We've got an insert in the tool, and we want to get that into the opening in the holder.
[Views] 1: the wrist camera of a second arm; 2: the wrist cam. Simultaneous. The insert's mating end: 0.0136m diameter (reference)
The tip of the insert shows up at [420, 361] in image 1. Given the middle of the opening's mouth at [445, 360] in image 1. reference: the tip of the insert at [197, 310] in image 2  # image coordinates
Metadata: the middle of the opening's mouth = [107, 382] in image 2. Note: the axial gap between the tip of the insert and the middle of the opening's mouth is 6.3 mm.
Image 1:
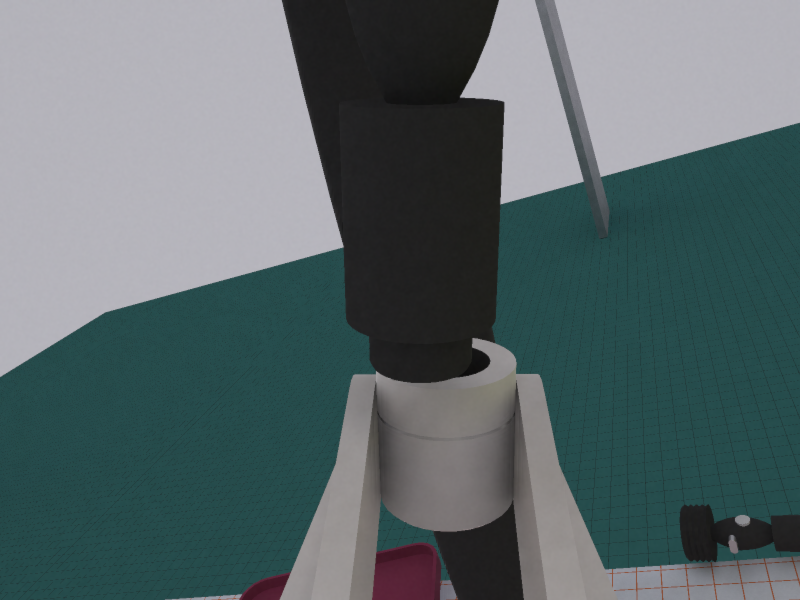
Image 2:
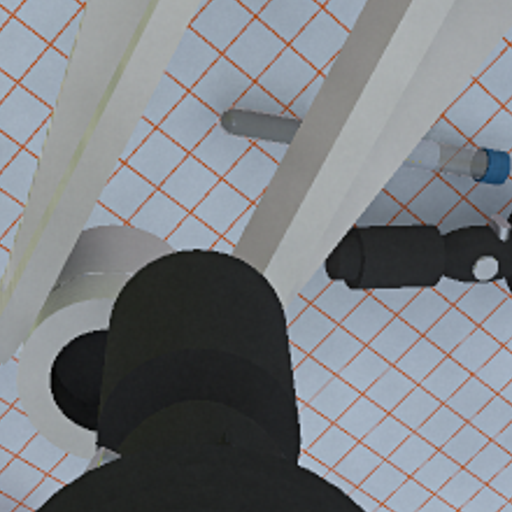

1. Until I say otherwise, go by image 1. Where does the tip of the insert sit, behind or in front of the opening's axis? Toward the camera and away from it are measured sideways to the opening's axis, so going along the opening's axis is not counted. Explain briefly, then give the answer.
Image 1: tip at [420, 361], opening at [445, 360]
Image 2: tip at [197, 310], opening at [107, 382]
Let g be the gap along the axis, d the offset away from image 1's camera, and s the offset to the right in image 1
s ≈ -3.6 mm
In image 1 it looks -0.2 mm out along the axis: 0.93 g + 0.38 d + 0.01 s = -0.2
In image 2 it looks -9.0 mm out along the axis: 0.45 g + 0.82 d - 0.34 s = -9.0
Solving: g = 6.3 mm, d = -15.9 mm
Answer: in front
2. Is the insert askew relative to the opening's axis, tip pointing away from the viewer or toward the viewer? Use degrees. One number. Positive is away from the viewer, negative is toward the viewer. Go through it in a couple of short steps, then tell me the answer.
If it were straight, the insert would be seen about 68° from end-on
It's seen about 66° from end-on
Its tail end leans 68 - 66 = 2° toward the viewer, so its tip points away from the viewer
Answer: +2
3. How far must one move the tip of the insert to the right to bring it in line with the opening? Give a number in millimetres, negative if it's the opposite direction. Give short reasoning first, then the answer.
Tip at [420, 361], opening at [445, 360]
Gap along the axis ≈ 6.3 mm
Pushed straight in, it lands at [421, 404]
Its miss has a component of 24.6 px to the left
Scale that way ≈ 6.82 px/mm
Offset = 24.6 / 6.82 = 3.6 mm
Answer: +3.6
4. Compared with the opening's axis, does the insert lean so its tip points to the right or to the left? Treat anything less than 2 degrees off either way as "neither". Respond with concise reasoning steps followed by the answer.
Tip at [420, 361]
30 mm back along its center line: [421, 133]
If it were straight, that would be at [415, 132]
The difference has a component of 5.7 px to the right
At about 8.29 px/mm, that's 5.7 / 8.29 = 0.7 mm
Its tail end leans asin(0.7 / 30) = 1° that way, so its tip points to the left
Answer: neither
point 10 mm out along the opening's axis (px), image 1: [444, 299]
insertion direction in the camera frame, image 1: [0.03, 0.95, 0.30]
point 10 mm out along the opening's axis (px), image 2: [104, 421]
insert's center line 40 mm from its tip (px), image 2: [198, 473]
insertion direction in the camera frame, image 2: [0.05, -0.48, 0.88]
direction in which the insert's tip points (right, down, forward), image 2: [0.05, -0.45, 0.89]
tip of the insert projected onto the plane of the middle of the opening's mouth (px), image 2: [196, 288]
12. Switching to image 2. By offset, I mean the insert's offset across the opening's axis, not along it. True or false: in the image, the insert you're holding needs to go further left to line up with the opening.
True
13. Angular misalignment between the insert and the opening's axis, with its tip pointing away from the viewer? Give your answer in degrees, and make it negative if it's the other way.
+2
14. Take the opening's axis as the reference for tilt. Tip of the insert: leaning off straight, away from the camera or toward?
Away
